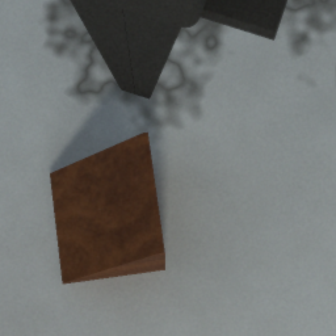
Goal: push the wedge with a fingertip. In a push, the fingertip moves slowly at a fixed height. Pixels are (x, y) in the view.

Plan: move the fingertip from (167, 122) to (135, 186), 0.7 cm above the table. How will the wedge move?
It slides along with almost no turn.
